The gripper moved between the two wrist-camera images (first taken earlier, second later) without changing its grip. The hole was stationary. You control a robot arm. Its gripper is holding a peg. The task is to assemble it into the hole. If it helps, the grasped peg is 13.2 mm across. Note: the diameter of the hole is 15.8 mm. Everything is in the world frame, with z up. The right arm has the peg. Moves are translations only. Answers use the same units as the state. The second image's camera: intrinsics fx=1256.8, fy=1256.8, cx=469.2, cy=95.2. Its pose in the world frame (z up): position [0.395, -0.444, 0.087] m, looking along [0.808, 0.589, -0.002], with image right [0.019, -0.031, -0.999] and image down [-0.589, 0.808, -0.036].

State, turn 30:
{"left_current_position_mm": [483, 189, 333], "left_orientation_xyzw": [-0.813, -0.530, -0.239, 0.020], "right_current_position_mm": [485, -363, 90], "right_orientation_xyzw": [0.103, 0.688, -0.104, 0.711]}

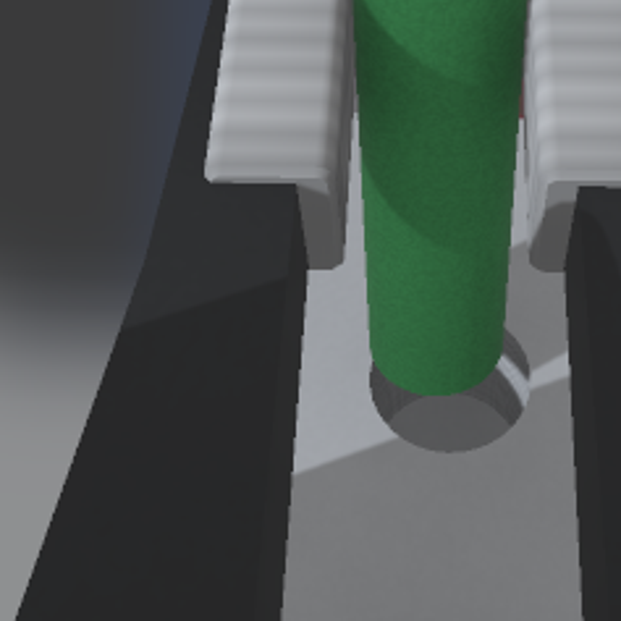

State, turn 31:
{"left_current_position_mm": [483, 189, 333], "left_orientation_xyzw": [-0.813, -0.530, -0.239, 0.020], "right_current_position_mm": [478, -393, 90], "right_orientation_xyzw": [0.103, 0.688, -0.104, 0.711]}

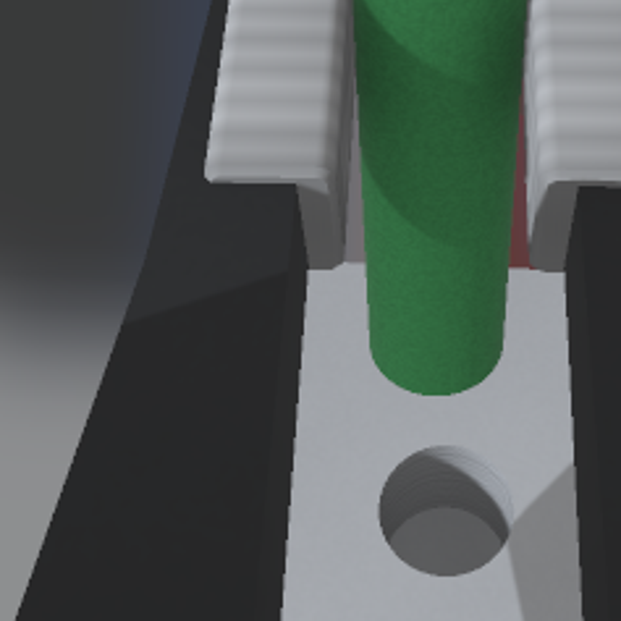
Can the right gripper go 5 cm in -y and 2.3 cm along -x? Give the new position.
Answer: [455, -443, 90]
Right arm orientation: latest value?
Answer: [0.103, 0.688, -0.104, 0.711]
